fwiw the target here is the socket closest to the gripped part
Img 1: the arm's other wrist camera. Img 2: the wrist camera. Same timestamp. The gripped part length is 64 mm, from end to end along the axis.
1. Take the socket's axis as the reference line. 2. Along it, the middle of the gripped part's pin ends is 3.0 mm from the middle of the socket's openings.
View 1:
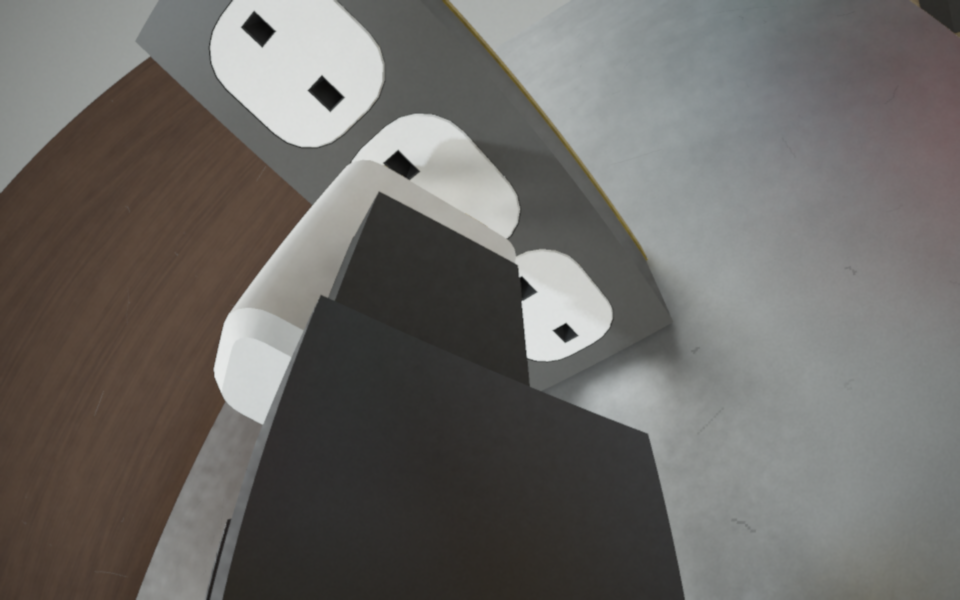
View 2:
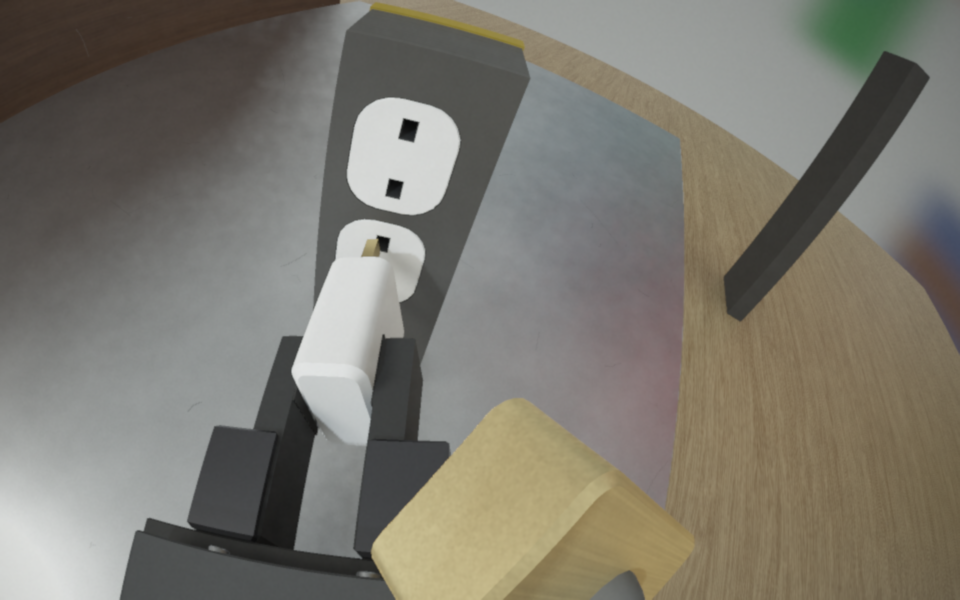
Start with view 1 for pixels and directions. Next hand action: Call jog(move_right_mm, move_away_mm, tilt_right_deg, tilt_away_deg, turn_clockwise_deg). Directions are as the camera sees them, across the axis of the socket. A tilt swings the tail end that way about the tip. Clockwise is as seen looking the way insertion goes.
jog(0.3, 1.0, 5, 1, 18)
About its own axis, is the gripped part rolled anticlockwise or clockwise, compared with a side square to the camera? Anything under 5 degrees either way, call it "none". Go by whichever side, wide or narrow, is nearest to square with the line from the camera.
clockwise
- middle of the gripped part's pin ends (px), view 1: (431, 200)
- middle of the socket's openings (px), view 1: (433, 199)
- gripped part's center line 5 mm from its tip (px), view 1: (428, 210)
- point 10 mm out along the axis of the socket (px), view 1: (429, 220)
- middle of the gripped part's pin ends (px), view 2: (378, 269)
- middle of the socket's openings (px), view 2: (377, 265)
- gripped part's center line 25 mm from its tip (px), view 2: (365, 316)
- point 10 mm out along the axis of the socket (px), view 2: (373, 284)
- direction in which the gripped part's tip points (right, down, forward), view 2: [0.00, -0.66, 0.75]
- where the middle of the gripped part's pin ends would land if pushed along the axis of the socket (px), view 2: (379, 264)
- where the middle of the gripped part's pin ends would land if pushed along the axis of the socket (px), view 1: (433, 195)
